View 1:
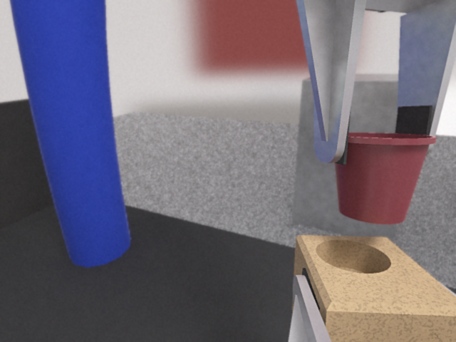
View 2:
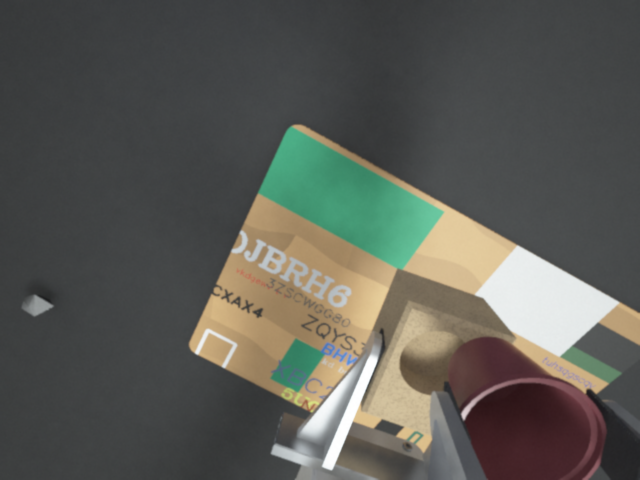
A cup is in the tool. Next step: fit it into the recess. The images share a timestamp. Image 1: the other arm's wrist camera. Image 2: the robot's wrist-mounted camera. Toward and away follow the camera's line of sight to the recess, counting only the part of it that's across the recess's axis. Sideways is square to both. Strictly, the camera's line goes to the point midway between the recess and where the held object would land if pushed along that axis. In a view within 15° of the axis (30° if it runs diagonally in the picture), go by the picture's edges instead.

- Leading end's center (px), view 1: x=370, y=213
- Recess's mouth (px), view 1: x=351, y=254
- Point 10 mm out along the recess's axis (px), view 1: x=353, y=229
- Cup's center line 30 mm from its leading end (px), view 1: x=377, y=138
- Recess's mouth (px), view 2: x=435, y=364
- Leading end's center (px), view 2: x=485, y=370
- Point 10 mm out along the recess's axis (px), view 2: x=441, y=380
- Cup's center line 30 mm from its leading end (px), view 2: x=525, y=438
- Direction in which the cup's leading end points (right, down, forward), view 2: [0.09, -0.24, 0.97]
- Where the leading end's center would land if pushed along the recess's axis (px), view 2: x=473, y=349
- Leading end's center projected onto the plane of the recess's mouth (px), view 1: x=367, y=243

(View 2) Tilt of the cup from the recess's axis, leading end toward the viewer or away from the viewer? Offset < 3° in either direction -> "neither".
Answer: neither

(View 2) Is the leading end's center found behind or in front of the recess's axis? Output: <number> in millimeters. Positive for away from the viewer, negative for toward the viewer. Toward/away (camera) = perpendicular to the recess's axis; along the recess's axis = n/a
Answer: 0

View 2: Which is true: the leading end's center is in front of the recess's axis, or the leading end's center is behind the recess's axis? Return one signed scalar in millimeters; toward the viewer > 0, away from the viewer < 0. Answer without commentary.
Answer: 0

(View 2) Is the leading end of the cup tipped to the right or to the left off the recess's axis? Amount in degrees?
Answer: 0°

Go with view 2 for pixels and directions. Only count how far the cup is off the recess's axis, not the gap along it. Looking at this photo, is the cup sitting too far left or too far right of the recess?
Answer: It's sitting too far right.
